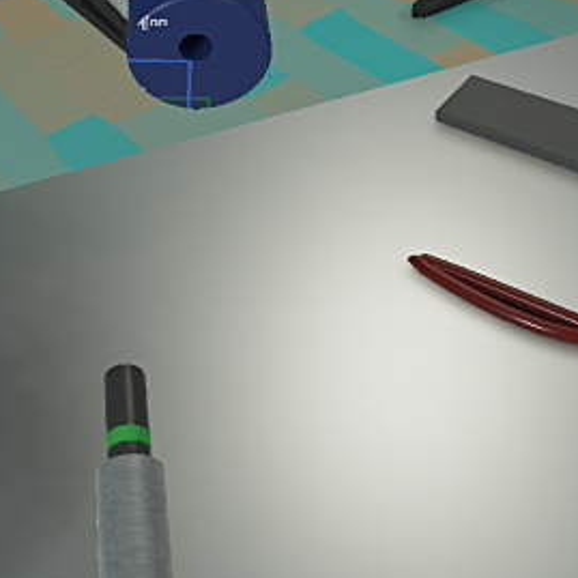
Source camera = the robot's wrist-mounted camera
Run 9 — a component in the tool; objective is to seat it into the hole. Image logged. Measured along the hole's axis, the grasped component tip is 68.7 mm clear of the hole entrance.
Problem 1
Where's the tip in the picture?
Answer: (124, 375)
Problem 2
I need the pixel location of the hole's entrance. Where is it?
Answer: (195, 47)
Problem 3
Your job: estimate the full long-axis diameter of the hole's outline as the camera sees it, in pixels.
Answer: 34 px
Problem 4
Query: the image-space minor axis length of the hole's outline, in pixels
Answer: 27 px
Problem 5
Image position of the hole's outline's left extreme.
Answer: (178, 47)
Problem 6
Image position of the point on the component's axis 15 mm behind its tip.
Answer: (131, 483)
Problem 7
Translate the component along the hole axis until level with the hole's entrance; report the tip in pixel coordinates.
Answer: (130, 45)
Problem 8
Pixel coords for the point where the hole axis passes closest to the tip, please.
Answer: (214, 377)
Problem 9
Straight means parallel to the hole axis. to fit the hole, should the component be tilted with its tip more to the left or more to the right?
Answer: right
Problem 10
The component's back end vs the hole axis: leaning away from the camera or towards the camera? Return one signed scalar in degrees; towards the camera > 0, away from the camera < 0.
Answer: 0.5
